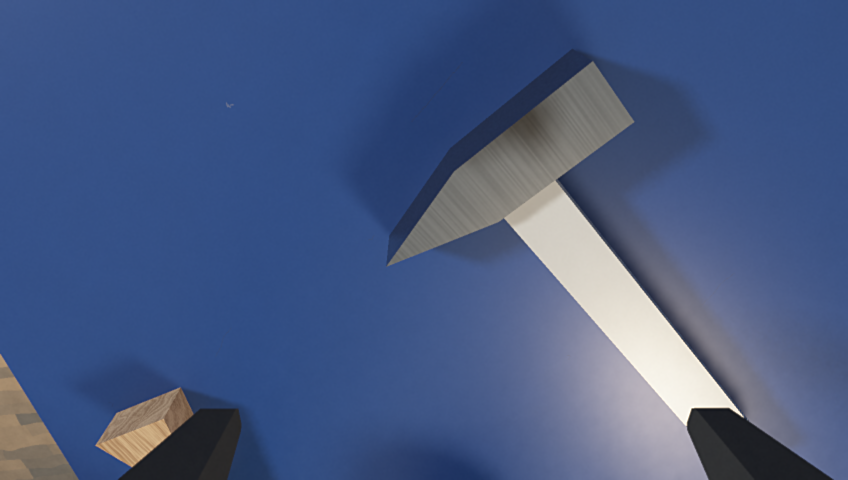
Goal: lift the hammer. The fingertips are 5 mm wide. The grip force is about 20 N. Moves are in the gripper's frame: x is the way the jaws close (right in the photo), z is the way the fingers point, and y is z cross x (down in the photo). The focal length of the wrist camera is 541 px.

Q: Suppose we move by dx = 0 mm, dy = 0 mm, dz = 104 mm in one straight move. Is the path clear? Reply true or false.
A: false

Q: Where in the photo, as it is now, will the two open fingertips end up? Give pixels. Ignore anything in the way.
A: [322, 201] and [563, 202]
